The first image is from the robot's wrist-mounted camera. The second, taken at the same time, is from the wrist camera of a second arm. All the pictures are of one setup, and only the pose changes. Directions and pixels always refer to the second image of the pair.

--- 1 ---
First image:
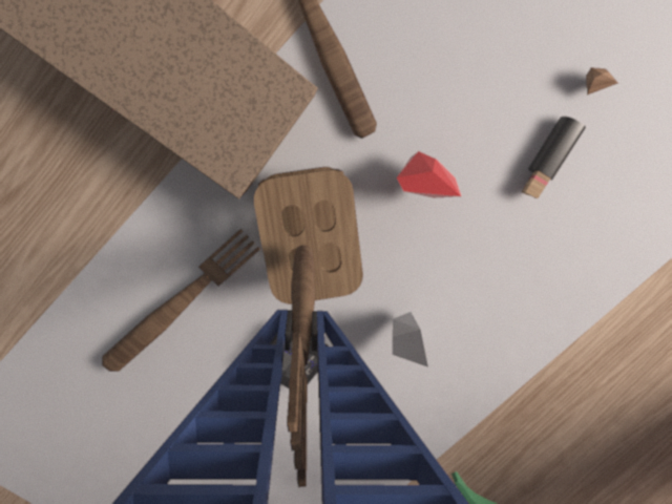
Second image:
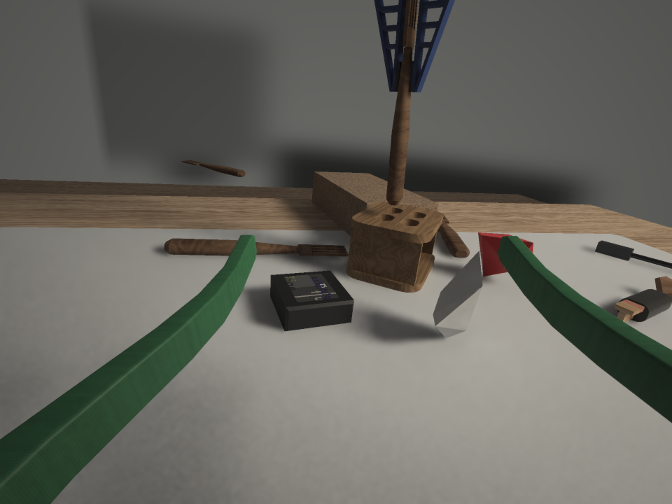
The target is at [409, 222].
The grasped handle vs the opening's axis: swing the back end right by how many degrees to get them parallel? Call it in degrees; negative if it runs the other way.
+3

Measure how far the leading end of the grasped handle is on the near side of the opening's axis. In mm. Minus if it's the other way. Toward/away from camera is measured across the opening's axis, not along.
-8.8
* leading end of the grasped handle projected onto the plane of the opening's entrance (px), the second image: [391, 216]
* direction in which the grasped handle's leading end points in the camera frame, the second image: [-0.03, 0.92, 0.40]

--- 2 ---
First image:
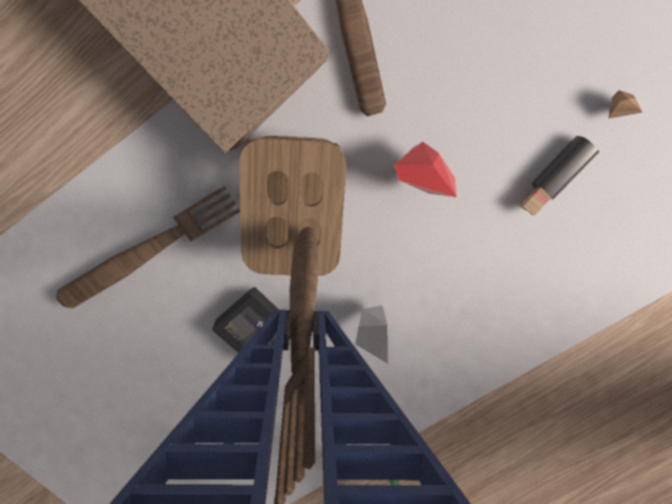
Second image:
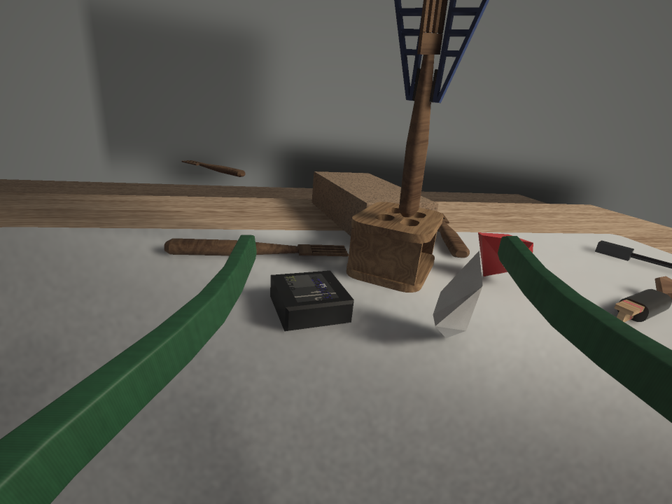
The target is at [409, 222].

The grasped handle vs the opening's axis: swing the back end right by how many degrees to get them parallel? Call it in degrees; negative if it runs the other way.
+2

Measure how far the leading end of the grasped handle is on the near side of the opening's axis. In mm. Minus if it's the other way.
-0.3
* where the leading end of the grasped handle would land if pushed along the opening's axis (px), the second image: [406, 221]
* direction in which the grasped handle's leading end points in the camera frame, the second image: [-0.02, 0.87, 0.49]

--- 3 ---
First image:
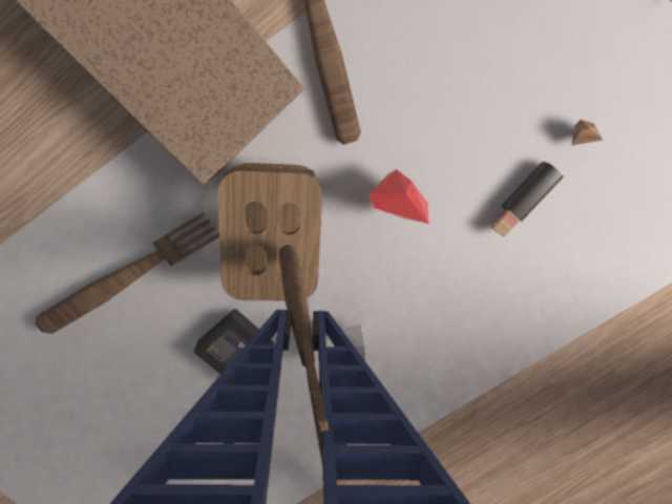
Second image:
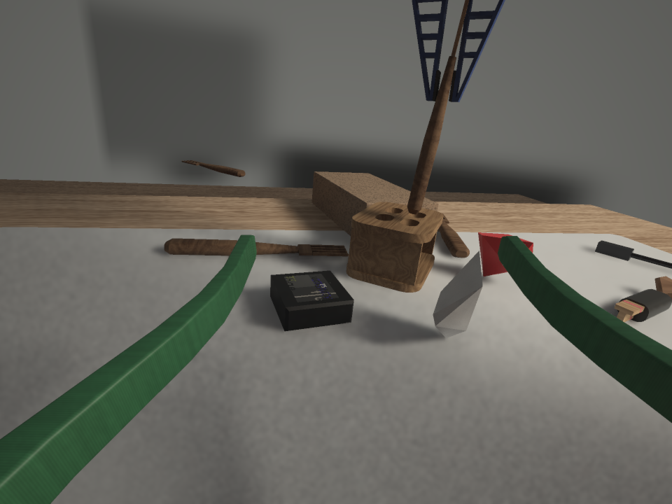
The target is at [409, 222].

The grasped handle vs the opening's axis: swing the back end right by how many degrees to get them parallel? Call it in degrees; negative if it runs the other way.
-4

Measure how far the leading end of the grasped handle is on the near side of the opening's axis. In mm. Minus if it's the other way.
-5.1
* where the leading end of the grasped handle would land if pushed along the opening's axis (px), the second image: [411, 220]
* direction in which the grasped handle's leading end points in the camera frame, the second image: [-0.16, 0.91, 0.39]

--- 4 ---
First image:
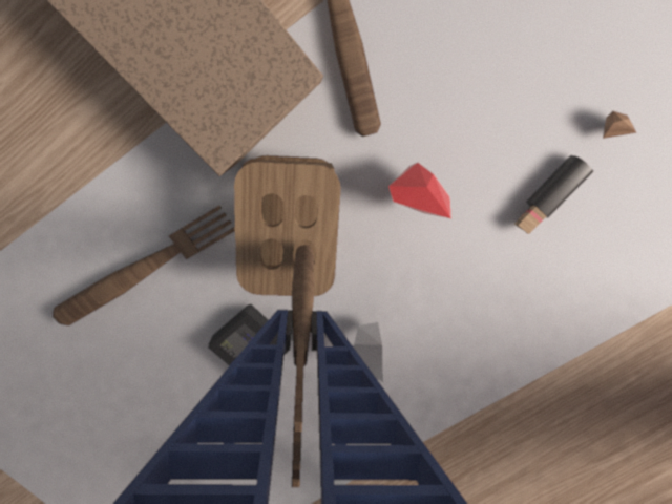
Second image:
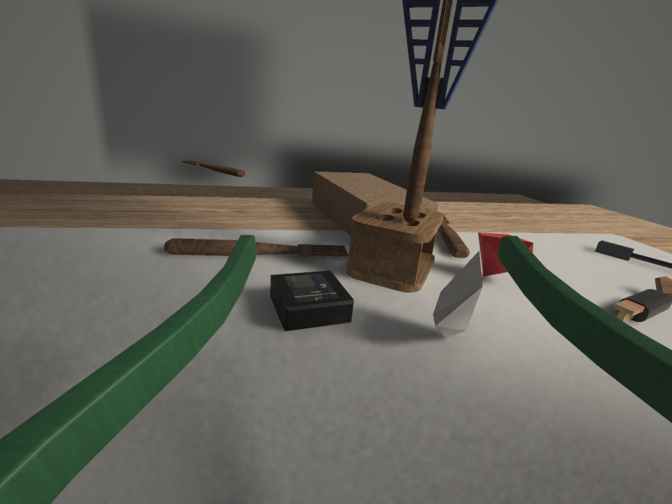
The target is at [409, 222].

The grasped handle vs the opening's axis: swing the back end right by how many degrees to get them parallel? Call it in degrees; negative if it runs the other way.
0

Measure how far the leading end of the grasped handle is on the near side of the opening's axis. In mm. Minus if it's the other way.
0.0
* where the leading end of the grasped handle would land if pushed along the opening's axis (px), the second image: [409, 222]
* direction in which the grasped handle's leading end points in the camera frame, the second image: [-0.09, 0.93, 0.37]
